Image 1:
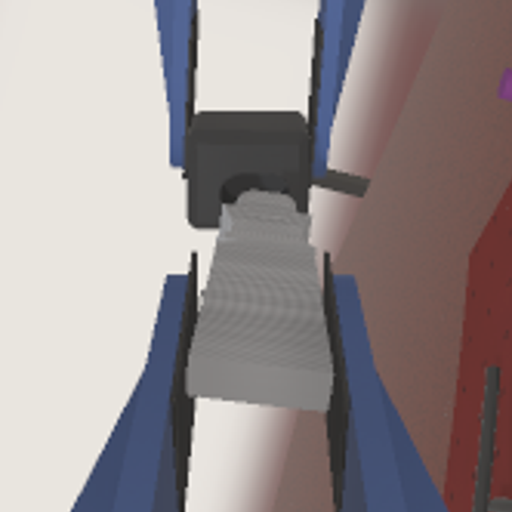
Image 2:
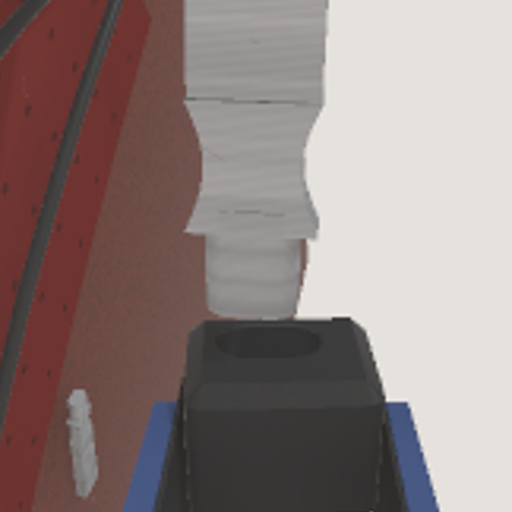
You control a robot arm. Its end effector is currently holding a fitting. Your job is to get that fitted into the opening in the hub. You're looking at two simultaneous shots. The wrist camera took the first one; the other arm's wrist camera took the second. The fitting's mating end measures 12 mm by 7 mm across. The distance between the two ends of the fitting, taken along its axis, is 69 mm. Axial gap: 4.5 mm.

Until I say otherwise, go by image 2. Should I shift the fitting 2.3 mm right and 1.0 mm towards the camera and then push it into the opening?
Not yet. Roll the fitting 7.2 degrees counterclockwise, as seen from its tail end. Then make that move, and slide it straight in.

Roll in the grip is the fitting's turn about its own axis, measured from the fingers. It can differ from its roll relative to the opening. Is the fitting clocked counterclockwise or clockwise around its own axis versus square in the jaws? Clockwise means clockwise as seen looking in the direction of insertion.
Clockwise

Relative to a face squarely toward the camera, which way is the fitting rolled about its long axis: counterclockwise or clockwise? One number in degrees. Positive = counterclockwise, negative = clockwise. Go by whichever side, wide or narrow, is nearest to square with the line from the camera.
-5.3
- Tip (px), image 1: (266, 207)
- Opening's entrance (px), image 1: (254, 195)
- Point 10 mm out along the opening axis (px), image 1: (254, 211)
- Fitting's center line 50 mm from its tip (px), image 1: (261, 317)
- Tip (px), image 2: (252, 306)
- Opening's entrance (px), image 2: (269, 340)
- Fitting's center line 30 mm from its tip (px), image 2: (255, 83)
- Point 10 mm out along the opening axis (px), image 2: (269, 272)
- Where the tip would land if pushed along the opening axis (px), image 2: (252, 336)
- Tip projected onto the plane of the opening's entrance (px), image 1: (265, 200)
